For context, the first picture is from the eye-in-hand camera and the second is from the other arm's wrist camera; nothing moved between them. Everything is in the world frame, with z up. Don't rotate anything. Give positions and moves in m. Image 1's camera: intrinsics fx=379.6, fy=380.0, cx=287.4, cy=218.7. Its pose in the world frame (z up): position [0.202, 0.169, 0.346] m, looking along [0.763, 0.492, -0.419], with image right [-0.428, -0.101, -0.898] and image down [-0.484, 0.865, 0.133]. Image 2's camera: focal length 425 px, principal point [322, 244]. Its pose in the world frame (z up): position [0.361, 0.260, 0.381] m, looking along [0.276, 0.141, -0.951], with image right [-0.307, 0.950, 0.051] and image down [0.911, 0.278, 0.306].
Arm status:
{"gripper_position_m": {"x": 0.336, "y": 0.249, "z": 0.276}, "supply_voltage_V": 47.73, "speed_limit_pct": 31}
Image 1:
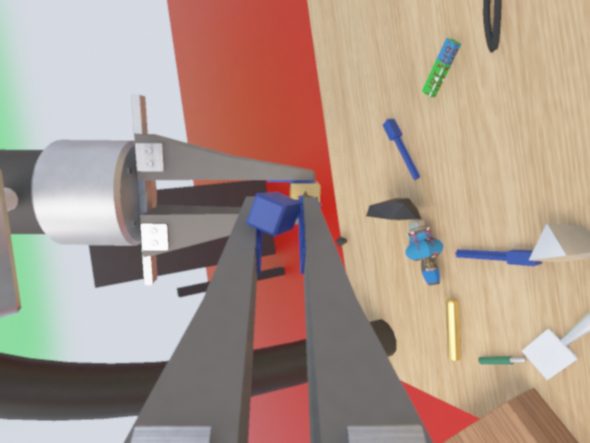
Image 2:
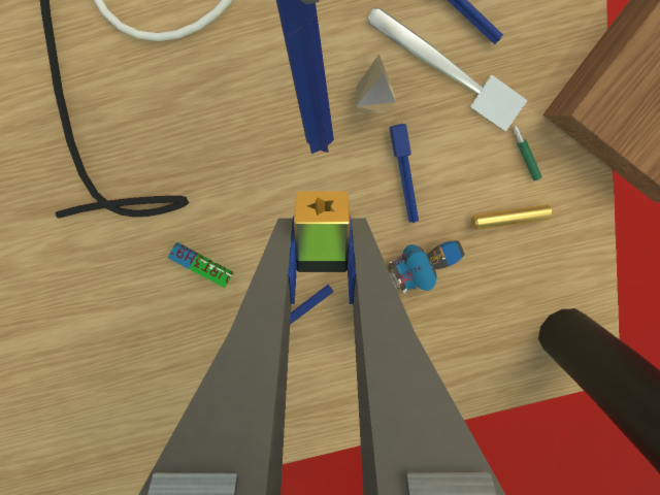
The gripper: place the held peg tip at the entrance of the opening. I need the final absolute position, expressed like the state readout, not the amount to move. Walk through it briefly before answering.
Now at {"x": 0.336, "y": 0.249, "z": 0.276}
Move by {"x": 0.021, "y": 0.008, "z": -0.006}
x: 0.336 + 0.021 = 0.357
y: 0.249 + 0.008 = 0.257
z: 0.276 - 0.006 = 0.270
Final answer: {"x": 0.357, "y": 0.257, "z": 0.270}
